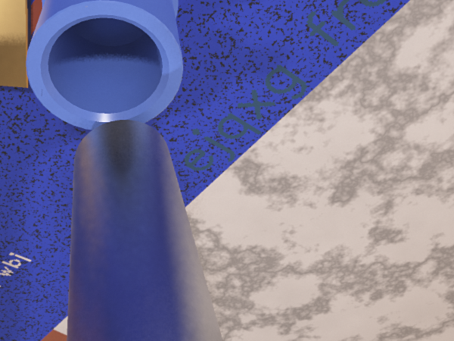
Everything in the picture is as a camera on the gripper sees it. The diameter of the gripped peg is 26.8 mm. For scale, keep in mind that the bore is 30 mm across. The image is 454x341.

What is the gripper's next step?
Tilt the gripped peg's tail end 4 degrees left and 10 degrees farther from the camera, pivoting on its tip. Shift the gripped peg 6 mm left and 26 mm closer to the camera. Then push it straight in.
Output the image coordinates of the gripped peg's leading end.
[122, 161]
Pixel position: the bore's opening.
[105, 72]
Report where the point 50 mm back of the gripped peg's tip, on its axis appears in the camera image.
[140, 313]
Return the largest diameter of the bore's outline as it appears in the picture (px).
115 px
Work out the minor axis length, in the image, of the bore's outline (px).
96 px
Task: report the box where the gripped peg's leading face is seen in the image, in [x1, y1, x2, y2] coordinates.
[74, 119, 169, 200]
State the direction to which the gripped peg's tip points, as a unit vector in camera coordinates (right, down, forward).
[-0.15, -0.37, 0.91]
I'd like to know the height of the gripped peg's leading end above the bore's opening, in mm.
6 mm
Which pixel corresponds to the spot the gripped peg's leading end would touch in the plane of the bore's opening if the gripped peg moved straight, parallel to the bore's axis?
[122, 148]
